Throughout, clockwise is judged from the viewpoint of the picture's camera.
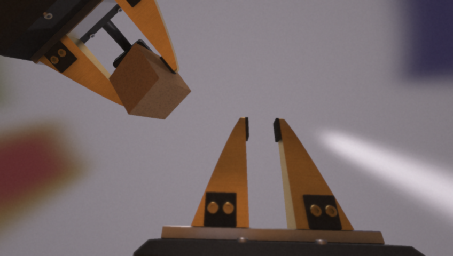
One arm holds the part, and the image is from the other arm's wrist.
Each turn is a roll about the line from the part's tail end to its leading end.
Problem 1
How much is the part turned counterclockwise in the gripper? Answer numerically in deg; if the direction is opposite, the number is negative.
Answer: 12
